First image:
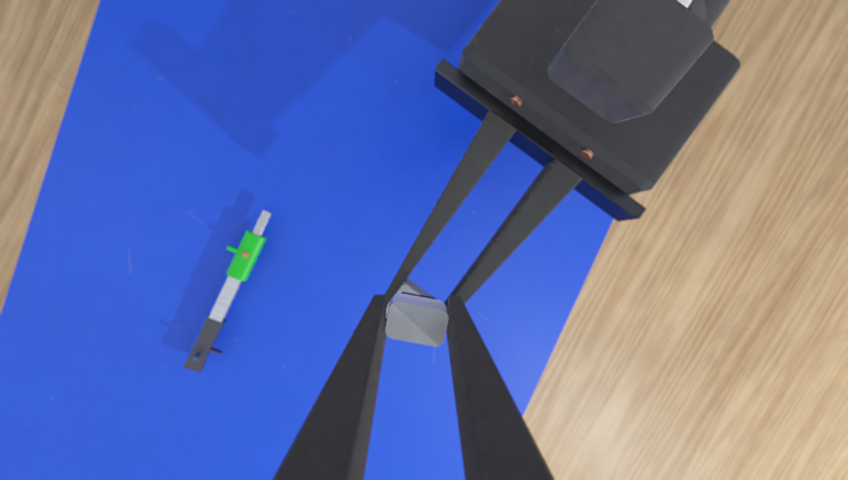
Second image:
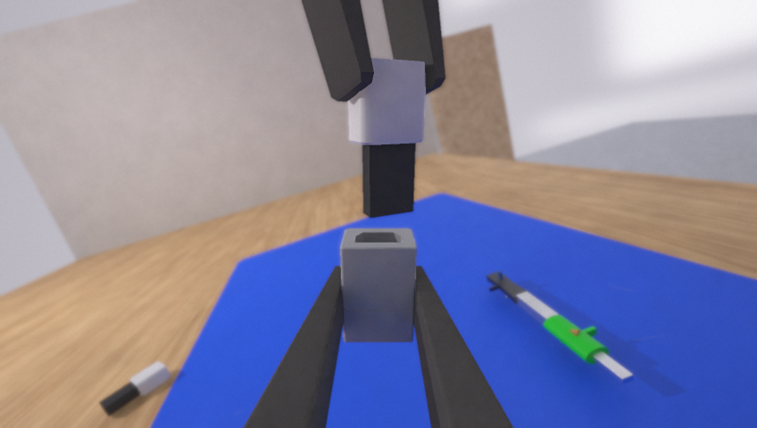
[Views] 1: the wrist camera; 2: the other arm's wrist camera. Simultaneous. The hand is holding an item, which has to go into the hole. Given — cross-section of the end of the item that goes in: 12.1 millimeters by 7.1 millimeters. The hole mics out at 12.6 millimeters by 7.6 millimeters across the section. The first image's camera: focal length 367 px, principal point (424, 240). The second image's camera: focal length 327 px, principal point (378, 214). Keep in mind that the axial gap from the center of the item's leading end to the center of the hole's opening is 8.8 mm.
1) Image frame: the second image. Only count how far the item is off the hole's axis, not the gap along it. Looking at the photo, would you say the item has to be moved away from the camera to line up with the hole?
Yes

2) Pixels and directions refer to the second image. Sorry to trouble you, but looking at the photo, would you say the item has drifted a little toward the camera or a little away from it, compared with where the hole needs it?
toward

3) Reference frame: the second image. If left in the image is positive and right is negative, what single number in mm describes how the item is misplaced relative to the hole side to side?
-2.0 mm

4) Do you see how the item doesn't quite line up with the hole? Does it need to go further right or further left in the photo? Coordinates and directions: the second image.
It needs to go further left.

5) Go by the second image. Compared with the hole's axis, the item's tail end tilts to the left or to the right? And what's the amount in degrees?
0°

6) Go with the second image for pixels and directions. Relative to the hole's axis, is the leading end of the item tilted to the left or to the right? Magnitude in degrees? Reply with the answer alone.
0°

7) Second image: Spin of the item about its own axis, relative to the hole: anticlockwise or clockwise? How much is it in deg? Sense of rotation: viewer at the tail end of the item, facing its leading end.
Anticlockwise, 26°

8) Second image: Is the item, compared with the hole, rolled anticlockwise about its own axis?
Yes
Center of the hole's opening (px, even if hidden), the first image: (414, 313)
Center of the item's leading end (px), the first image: (417, 304)
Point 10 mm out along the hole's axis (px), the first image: (413, 318)
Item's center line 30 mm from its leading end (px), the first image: (416, 320)
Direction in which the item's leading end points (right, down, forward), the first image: [-0.02, 0.03, 1.00]
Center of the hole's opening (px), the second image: (378, 237)
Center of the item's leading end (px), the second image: (385, 211)
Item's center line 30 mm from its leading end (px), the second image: (386, 85)
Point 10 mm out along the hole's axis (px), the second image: (378, 202)
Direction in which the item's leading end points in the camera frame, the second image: [0.00, 0.95, 0.30]
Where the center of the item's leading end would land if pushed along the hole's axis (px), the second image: (385, 243)
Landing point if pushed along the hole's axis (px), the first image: (417, 301)
